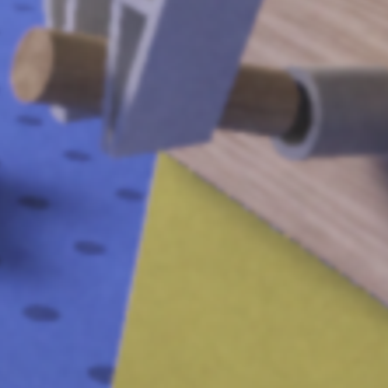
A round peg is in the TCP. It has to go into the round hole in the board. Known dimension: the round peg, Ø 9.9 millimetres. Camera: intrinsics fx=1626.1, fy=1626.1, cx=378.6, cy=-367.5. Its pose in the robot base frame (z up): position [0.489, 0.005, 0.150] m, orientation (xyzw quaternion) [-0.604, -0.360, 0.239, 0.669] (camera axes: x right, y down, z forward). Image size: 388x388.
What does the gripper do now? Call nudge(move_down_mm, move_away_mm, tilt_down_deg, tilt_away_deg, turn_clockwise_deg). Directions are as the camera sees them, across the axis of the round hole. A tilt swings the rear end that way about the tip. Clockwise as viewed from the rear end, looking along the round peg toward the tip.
nudge(1.5, 2.7, 8, 3, 0)

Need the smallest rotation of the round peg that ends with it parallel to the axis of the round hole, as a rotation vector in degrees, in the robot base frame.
[9, 0, 0]

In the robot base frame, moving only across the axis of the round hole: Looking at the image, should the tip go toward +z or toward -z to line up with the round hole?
-z

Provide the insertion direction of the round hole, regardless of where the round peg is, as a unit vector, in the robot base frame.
[0.00, 1.00, 0.00]

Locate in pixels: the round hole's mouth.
x=292, y=112

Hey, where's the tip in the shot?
x=276, y=103

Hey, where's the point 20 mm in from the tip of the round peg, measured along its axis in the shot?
x=168, y=86

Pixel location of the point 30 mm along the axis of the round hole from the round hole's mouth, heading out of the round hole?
x=122, y=119

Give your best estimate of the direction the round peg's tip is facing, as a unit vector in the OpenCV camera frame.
[0.72, 0.30, 0.62]

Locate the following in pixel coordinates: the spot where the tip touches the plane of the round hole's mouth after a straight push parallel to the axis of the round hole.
x=303, y=102

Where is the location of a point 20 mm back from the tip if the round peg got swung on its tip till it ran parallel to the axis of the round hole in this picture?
x=163, y=107
